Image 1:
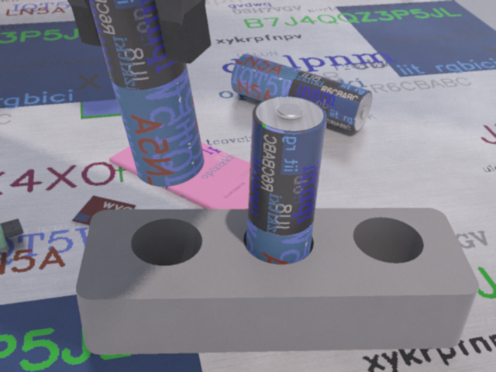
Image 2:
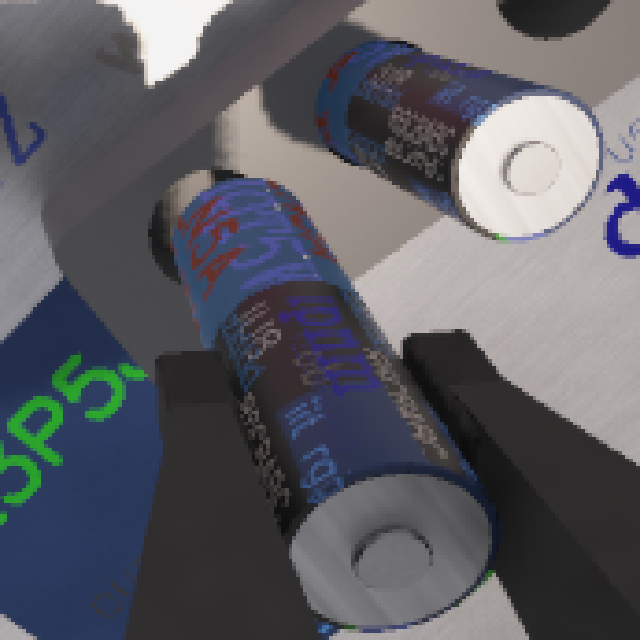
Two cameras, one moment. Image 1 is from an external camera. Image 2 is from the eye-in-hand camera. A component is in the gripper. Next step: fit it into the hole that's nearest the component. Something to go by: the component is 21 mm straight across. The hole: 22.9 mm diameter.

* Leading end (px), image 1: [170, 165]
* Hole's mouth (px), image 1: [166, 241]
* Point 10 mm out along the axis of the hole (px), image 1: [165, 217]
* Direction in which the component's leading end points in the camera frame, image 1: [0.11, 0.76, 0.64]
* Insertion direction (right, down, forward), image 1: [-0.03, 0.81, 0.59]
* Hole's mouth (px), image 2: [211, 230]
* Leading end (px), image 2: [240, 238]
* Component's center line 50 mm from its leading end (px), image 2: [330, 429]
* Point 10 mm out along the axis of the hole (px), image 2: [226, 247]
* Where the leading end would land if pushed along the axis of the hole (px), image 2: [199, 197]
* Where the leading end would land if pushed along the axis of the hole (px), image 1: [173, 227]

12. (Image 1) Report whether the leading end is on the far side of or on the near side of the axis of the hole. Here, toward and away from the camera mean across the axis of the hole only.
Far side

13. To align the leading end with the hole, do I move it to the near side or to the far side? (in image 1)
Near side

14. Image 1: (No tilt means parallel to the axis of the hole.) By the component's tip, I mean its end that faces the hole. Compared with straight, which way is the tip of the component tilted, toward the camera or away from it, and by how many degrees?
Away from the camera, 3°

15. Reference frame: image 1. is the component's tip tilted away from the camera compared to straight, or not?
yes

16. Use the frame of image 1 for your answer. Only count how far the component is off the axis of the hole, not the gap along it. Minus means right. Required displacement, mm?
2.4 mm

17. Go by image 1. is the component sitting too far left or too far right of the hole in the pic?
too far right

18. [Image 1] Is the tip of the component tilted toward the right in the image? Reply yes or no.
yes
